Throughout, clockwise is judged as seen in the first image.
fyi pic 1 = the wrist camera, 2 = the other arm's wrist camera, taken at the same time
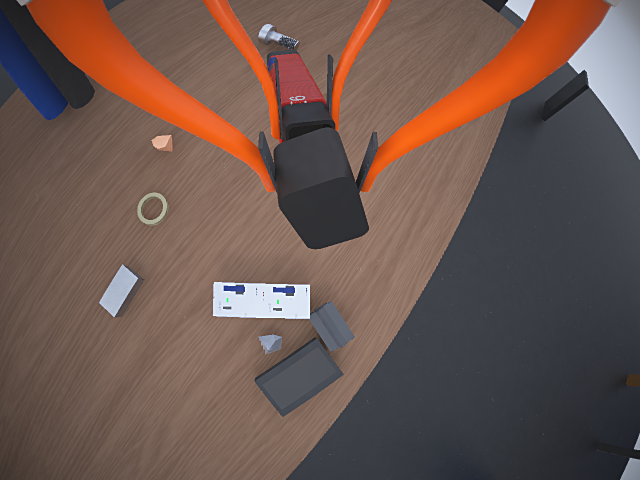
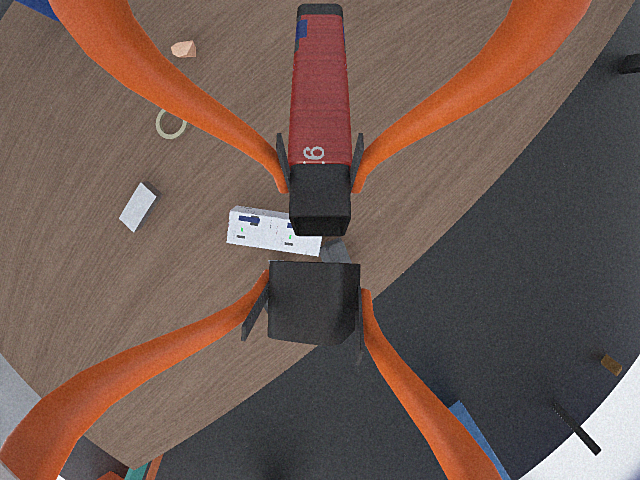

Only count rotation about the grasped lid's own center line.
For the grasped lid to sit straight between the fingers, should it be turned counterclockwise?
No
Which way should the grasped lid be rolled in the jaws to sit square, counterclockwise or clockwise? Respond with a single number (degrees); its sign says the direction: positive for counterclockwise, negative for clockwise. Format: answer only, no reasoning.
-17.0
